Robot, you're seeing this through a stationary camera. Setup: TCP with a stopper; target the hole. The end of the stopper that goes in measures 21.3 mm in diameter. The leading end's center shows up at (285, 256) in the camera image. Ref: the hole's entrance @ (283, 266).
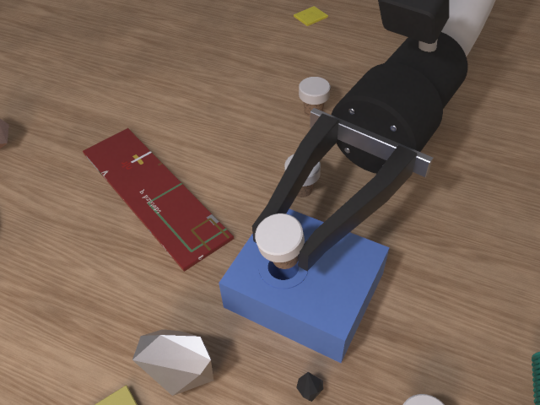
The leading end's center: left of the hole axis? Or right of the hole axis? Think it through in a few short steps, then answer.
Leading end at (285, 256), hole at (283, 266)
Gap along the axis ≈ 20.1 mm
Pushed straight in, it lands at (285, 273)
Its miss has a component of 2.3 px right
Scale that way ≈ 1.44 px/mm
Offset = 2.3 / 1.44 = 1.6 mm
Answer: right
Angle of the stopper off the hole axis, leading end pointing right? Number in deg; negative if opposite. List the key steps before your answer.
Leading end at (285, 256)
30 mm back along its center line: (278, 234)
If it were straight, that would be at (285, 229)
The difference has a component of 6.3 px left
At about 1.61 px/mm, that's 6.3 / 1.61 = 3.9 mm
Its upper end leans asin(3.9 / 30) = 7° that way, so its leading end points right
Answer: +7
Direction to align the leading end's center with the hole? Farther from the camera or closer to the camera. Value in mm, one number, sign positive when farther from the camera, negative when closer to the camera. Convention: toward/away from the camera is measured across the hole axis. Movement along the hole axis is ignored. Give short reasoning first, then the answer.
Leading end at (285, 256), hole at (283, 266)
Gap along the axis ≈ 20.1 mm
Pushed straight in, it lands at (285, 273)
Its miss has a component of 6.4 px closer to the camera
Scale that way ≈ 1.21 px/mm
Offset = 6.4 / 1.21 = 5.3 mm
Answer: +5.3
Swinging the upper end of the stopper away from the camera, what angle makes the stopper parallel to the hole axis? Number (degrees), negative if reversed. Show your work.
Leading end at (285, 256)
30 mm back along its center line: (278, 234)
If it were straight, that would be at (285, 229)
The difference has a component of 4.3 px closer to the camera
At about 1.29 px/mm, that's 4.3 / 1.29 = 3.3 mm
Its upper end leans asin(3.3 / 30) = 6° that way, so its leading end points farther from the camera
Answer: +6
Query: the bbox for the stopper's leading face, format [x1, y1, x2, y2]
[272, 244, 299, 269]
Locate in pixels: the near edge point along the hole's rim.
(283, 280)
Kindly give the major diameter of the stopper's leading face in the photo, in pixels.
27
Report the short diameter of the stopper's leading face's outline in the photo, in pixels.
24
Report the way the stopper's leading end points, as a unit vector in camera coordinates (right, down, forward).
[0.16, 0.54, 0.83]
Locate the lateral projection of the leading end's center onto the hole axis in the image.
(283, 250)
